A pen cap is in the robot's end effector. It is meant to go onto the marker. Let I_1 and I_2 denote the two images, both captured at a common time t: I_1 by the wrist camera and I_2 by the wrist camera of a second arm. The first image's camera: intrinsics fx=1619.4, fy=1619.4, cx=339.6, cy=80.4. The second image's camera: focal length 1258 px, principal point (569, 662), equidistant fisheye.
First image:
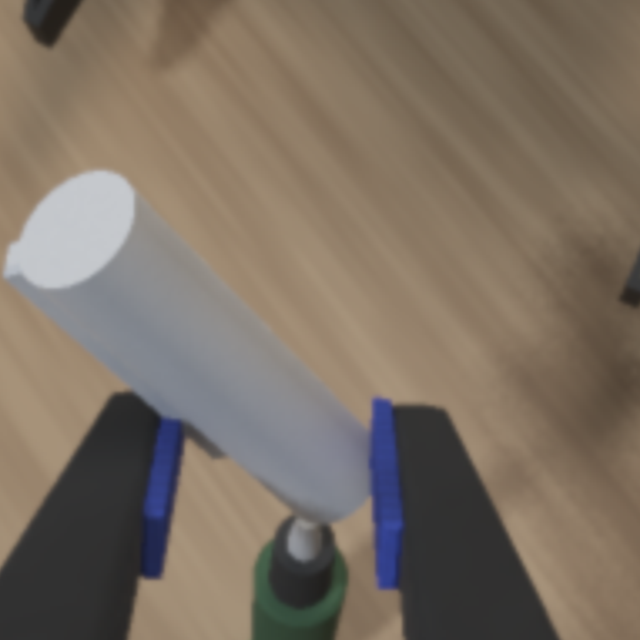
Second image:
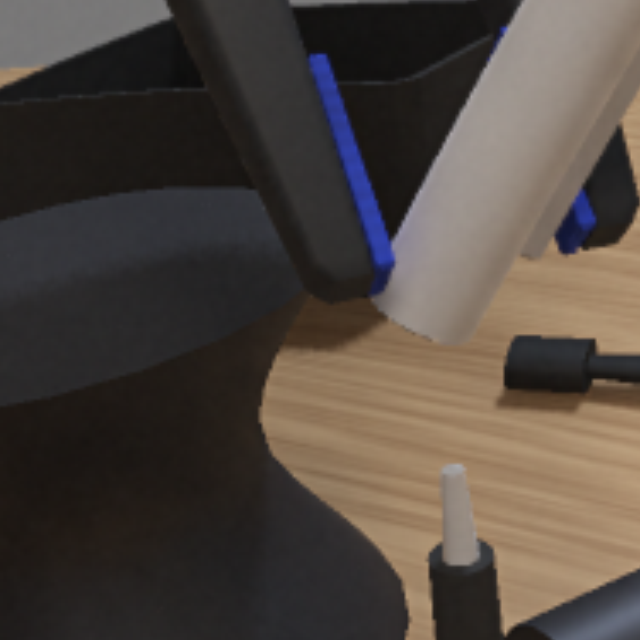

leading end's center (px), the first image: (333, 473)
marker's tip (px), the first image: (307, 517)
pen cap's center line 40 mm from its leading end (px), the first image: (94, 246)
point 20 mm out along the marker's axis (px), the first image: (315, 458)
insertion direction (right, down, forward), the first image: [-0.05, 0.50, 0.87]
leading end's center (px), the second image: (419, 316)
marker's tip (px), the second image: (452, 469)
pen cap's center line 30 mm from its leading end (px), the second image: (585, 15)
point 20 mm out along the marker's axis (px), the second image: (435, 273)
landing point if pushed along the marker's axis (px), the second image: (434, 473)
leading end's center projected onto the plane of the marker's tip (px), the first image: (325, 520)
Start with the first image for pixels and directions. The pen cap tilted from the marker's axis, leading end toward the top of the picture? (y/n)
no
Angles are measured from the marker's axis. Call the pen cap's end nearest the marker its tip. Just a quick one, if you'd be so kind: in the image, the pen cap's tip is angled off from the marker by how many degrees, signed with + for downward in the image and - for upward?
+10°
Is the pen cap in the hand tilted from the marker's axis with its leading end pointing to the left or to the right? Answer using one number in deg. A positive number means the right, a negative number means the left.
29
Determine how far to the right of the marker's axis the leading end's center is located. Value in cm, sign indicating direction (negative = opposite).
0.18
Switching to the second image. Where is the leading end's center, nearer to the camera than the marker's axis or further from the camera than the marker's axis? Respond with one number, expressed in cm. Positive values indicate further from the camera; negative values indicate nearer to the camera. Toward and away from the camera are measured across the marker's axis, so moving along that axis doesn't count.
-0.04
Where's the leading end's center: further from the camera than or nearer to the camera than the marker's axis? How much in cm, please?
nearer, 0.04 cm
